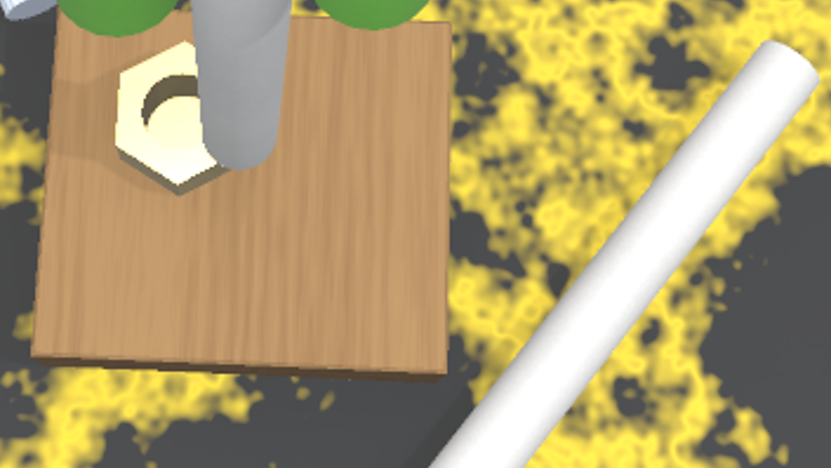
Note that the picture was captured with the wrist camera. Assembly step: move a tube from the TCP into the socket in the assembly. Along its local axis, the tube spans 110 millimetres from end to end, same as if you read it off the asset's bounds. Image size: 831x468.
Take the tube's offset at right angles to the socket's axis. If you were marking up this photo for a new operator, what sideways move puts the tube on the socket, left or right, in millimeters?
Left, 8.7 mm
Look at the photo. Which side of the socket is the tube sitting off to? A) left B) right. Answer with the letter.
B
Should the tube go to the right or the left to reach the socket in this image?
The left
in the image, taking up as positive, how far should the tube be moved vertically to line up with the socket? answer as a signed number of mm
+3.4 mm
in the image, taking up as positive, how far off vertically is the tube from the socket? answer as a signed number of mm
-3.4 mm
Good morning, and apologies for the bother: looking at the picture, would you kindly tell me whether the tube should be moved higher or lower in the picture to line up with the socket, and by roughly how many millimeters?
Higher, by 3.4 mm
